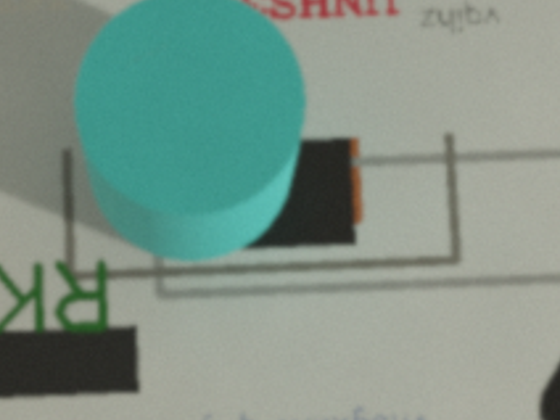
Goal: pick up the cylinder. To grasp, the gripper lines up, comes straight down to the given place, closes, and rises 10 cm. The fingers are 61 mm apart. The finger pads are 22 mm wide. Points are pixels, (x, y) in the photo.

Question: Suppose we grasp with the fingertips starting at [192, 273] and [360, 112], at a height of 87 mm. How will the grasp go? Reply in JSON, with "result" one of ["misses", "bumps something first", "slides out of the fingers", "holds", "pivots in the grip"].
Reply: {"result": "misses"}
